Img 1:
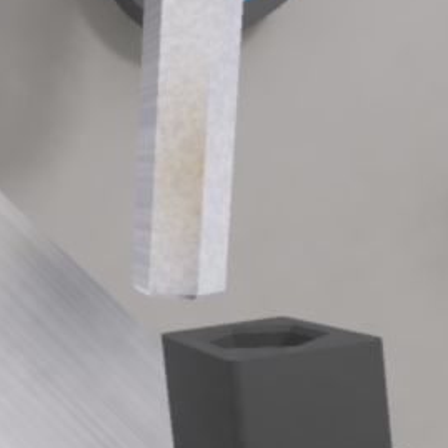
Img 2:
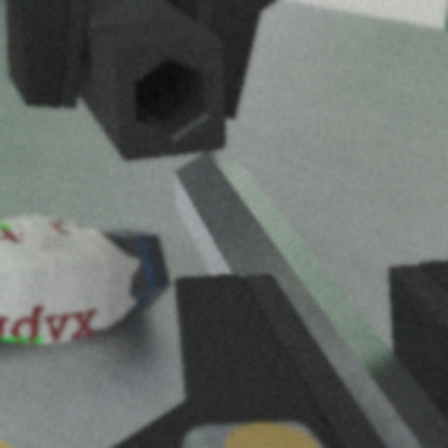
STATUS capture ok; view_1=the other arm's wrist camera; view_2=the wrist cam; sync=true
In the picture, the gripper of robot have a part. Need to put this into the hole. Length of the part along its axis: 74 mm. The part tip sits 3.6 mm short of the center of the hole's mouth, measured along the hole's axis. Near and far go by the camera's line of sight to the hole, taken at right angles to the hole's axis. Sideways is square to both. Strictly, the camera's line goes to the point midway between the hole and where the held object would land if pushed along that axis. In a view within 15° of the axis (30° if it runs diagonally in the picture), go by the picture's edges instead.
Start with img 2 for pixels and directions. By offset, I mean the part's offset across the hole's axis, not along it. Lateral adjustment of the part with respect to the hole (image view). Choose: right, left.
Left
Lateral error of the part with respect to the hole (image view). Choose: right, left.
Right
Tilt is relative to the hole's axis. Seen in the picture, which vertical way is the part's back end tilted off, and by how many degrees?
Up, 3.9°
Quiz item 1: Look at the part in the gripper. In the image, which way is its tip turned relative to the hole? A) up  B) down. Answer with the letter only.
B
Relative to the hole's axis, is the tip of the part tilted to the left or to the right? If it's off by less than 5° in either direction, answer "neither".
right
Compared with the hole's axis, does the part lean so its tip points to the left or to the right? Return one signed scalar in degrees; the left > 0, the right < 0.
-7.8
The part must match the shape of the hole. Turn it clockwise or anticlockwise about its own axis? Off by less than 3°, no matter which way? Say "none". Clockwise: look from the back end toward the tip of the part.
none
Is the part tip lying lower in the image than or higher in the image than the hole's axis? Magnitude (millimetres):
lower, 10.4 mm
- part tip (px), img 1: [176, 292]
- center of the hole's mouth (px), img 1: [260, 335]
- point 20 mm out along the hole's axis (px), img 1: [238, 126]
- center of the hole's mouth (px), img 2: [171, 99]
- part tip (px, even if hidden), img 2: [208, 186]
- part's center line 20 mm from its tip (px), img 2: [250, 250]
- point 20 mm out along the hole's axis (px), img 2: [229, 158]
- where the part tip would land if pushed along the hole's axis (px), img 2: [199, 174]
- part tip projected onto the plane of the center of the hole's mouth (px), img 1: [180, 324]
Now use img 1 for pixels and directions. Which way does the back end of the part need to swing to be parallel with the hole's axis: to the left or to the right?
left
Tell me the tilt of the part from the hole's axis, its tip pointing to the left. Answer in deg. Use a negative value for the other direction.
+8.7
